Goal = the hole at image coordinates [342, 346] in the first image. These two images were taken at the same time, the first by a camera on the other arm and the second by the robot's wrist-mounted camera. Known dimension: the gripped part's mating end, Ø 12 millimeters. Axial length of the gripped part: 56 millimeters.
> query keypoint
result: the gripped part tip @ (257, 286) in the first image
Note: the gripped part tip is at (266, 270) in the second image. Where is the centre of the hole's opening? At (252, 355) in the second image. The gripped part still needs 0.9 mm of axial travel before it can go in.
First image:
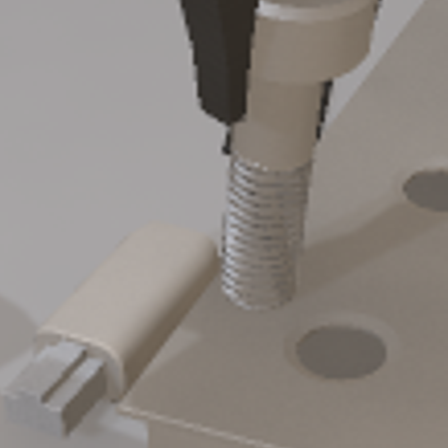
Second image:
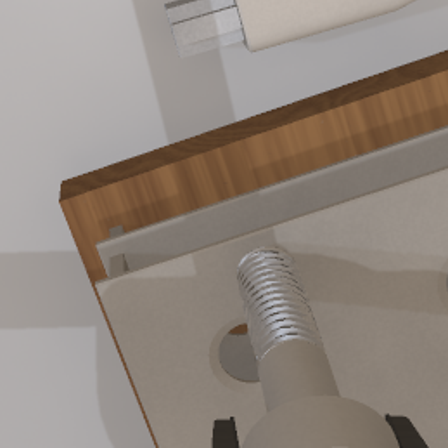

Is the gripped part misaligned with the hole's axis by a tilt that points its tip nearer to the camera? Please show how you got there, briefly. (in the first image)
Tip at (257, 286)
30 mm back along its center line: (275, 126)
If it were straight, that would be at (252, 112)
The difference has a component of 11.1 px nearer to the camera
At about 3.74 px/mm, that's 11.1 / 3.74 = 3.0 mm
Its rear end leans asin(3.0 / 30) = 6° that way, so its tip points further from the camera
So: No
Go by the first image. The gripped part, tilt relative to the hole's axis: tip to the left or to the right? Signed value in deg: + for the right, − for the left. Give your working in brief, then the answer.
Tip at (257, 286)
30 mm back along its center line: (275, 126)
If it were straight, that would be at (252, 112)
The difference has a component of 22.3 px to the right
At about 7.22 px/mm, that's 22.3 / 7.22 = 3.1 mm
Its rear end leans asin(3.1 / 30) = 6° that way, so its tip points to the left
So: -6
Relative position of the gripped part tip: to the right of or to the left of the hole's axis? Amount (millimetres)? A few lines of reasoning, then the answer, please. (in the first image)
Tip at (257, 286), hole at (342, 346)
Gap along the axis ≈ 0.9 mm
Pushed straight in, it lands at (257, 291)
Its miss has a component of 83.9 px to the left
Scale that way ≈ 6.73 px/mm
Offset = 83.9 / 6.73 = 12.5 mm
So: Left, 12.5 mm
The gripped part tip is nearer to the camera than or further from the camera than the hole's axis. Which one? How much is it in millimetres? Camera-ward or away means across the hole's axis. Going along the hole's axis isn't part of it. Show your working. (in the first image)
The first image: tip at (257, 286), hole at (342, 346)
The second image: tip at (266, 270), hole at (252, 355)
Let g be the gap along the axis, d the offset away from the first image's camera, and s the offset to the right in the first image
s ≈ -12.5 mm
In the first image it looks 9.0 mm out along the axis: 0.78 g + 0.62 d + 0.02 s = 9.0
In the second image it looks 7.1 mm across the axis (right is positive): 0.9 d + 0.43 s = 7.1
Solving: g = 0.8 mm, d = 13.9 mm
So: Further, 13.9 mm
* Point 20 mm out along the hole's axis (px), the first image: (343, 233)
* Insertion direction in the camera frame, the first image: [-0.02, 0.74, 0.68]
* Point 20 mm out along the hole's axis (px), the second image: (271, 419)
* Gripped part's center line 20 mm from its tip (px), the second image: (285, 340)
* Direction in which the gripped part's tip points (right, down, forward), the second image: [0.02, -0.35, 0.94]
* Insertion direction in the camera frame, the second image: [0.02, -0.21, 0.98]
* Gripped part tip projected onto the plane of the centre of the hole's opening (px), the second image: (265, 268)
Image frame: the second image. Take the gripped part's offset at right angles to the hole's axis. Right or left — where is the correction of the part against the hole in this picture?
Left
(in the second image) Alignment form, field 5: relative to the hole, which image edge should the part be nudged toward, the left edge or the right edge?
Left edge
